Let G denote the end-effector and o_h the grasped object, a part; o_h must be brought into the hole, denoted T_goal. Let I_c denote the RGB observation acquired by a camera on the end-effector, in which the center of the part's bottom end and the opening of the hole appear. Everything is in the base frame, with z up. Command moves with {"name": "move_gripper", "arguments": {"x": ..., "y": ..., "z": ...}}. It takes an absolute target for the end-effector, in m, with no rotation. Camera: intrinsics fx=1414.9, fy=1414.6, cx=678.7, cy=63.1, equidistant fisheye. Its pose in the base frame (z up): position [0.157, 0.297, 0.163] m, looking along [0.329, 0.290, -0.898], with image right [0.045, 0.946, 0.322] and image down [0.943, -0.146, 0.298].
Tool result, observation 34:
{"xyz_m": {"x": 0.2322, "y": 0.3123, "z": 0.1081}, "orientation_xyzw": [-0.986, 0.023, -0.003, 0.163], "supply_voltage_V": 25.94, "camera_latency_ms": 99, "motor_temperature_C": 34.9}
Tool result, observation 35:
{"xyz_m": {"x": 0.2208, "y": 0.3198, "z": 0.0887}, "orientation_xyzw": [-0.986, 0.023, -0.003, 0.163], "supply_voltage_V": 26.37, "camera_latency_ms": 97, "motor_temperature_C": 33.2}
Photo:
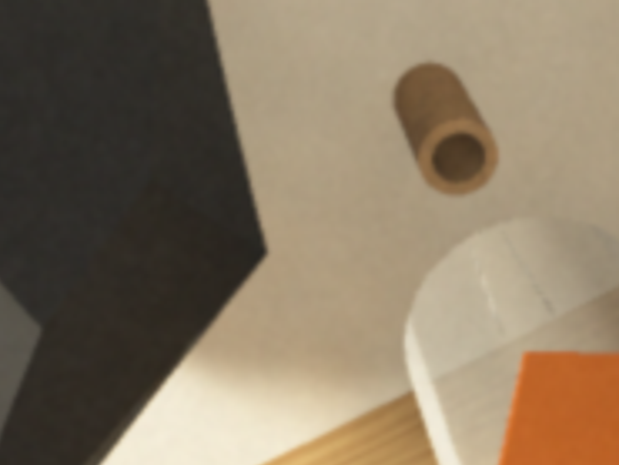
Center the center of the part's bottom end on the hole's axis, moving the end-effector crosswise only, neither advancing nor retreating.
{"name": "move_gripper", "arguments": {"x": 0.2167, "y": 0.3197, "z": 0.0887}}

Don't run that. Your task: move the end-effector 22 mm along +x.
{"name": "move_gripper", "arguments": {"x": 0.2428, "y": 0.3198, "z": 0.0887}}
